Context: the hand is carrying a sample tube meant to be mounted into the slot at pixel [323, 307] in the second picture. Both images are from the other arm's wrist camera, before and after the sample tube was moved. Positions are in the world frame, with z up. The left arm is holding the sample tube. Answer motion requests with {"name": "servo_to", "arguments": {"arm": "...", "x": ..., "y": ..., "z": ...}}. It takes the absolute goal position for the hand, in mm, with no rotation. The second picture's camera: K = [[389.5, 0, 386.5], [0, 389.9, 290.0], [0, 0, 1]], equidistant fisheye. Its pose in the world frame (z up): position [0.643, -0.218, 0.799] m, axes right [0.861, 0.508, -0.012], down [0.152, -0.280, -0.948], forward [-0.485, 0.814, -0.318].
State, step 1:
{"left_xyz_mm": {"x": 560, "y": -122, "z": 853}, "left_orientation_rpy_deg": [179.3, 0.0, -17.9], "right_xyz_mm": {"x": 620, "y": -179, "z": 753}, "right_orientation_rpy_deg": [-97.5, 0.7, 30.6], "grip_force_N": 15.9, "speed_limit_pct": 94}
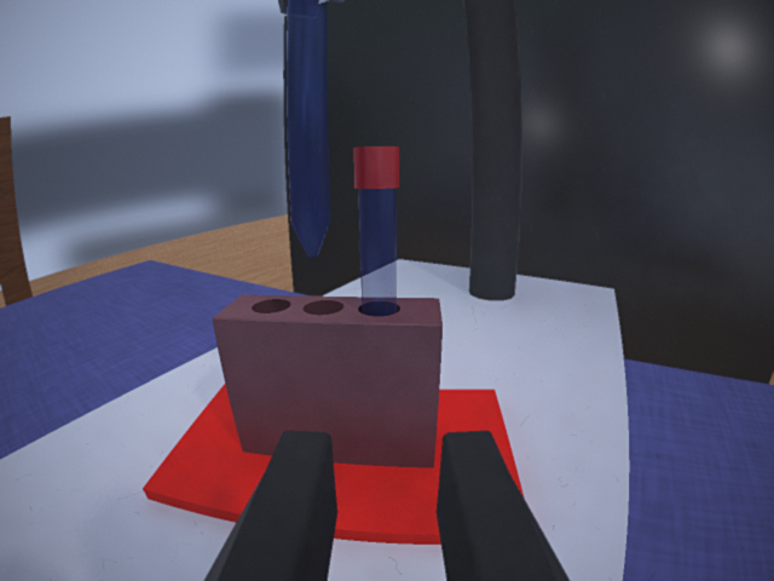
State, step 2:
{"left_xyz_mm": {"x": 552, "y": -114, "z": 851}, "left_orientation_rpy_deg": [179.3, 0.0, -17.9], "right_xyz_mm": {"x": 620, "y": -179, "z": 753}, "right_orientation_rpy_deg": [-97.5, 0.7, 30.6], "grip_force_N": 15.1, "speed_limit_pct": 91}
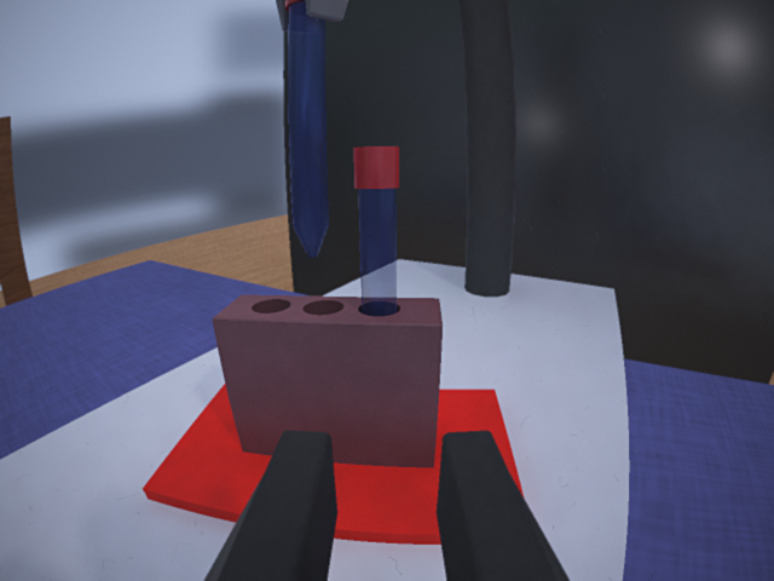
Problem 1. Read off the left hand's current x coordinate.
552 mm
